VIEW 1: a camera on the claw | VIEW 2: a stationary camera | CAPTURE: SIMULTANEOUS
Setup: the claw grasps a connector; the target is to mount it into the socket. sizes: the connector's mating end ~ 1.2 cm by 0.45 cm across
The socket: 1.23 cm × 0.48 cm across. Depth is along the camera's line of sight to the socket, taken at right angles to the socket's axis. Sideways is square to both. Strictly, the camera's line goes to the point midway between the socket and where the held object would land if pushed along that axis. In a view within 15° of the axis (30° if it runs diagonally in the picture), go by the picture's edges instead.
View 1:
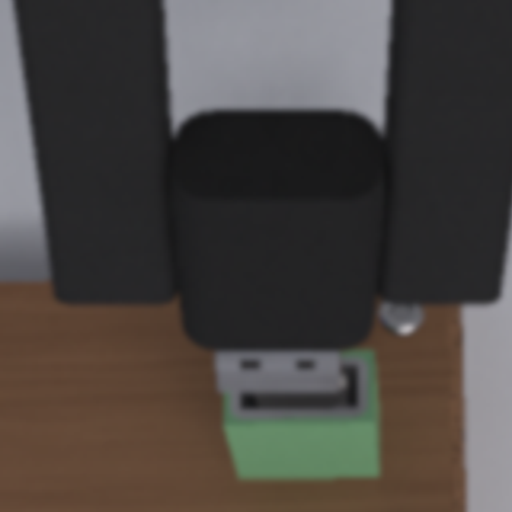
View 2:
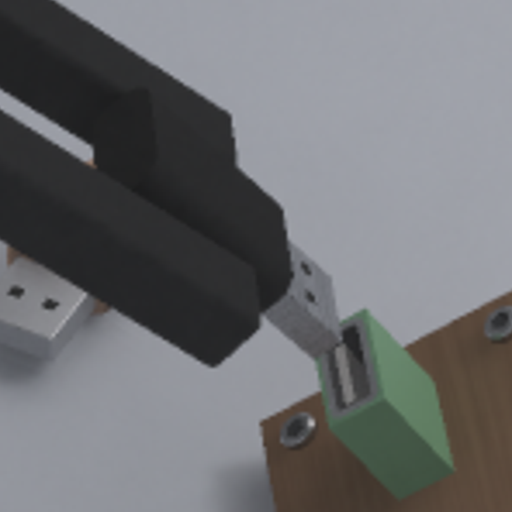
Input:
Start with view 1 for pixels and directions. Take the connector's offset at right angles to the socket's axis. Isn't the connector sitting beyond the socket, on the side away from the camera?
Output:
No
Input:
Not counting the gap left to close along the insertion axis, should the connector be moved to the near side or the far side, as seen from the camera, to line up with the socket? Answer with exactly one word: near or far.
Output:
far
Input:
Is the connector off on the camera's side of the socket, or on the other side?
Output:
the camera's side
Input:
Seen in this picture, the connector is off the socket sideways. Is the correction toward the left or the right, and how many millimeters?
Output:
Toward the right, 1.9 mm
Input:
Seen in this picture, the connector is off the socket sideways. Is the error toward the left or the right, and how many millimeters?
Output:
Toward the left, 1.9 mm
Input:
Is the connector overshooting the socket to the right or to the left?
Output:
left
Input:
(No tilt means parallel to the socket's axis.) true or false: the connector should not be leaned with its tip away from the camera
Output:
false
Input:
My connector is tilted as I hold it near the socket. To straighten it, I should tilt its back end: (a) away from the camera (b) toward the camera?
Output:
b
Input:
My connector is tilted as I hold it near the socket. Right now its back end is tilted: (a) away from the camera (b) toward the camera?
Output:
a
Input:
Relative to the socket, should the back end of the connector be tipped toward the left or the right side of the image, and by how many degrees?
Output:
Toward the left side, 5.5 degrees
